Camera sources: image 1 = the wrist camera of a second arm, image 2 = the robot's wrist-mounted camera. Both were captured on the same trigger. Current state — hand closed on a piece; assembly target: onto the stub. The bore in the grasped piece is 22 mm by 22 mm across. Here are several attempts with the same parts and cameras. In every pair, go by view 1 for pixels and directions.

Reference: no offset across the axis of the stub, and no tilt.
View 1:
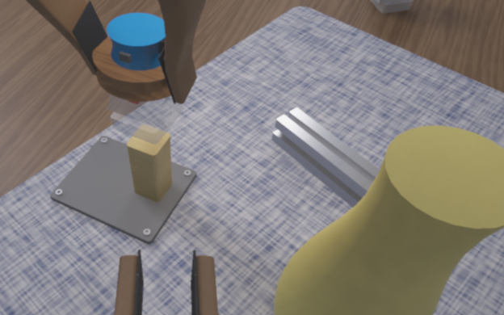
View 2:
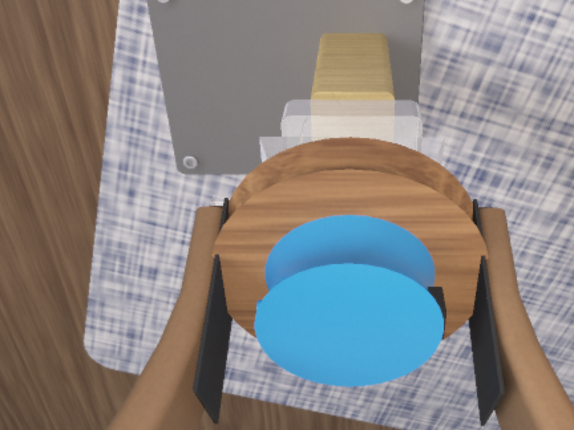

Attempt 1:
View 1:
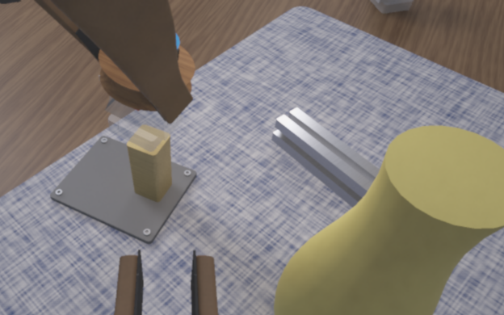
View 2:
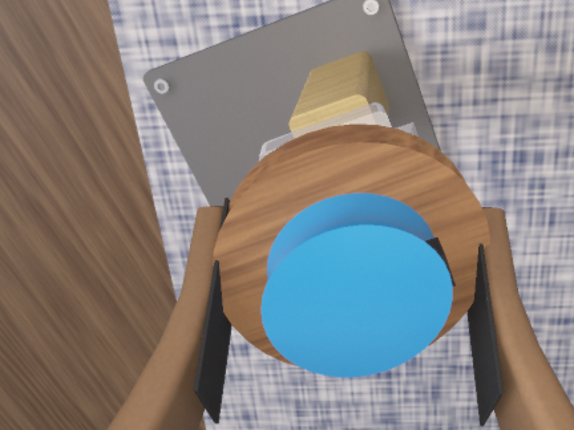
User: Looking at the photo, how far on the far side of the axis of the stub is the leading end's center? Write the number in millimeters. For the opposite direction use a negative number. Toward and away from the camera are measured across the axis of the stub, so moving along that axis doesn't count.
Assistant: -3.2
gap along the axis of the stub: 13.4 mm
